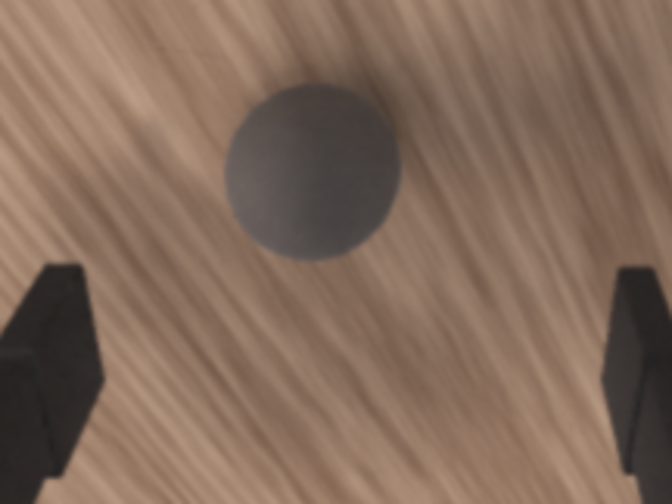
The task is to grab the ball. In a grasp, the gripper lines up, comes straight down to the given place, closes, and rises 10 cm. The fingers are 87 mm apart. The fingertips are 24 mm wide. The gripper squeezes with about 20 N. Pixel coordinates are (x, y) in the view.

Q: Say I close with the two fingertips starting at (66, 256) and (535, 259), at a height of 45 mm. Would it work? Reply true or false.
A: false
